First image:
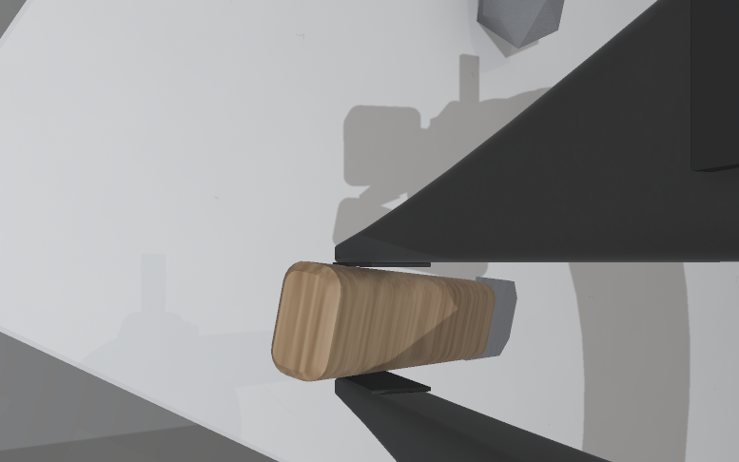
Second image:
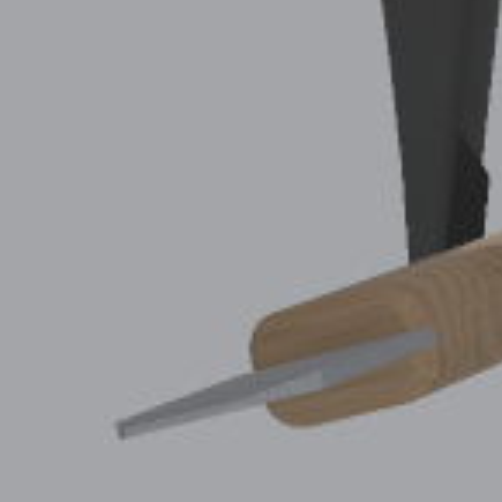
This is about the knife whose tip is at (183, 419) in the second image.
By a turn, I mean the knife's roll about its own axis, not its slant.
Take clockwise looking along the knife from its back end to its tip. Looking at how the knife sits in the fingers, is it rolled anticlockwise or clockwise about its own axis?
clockwise
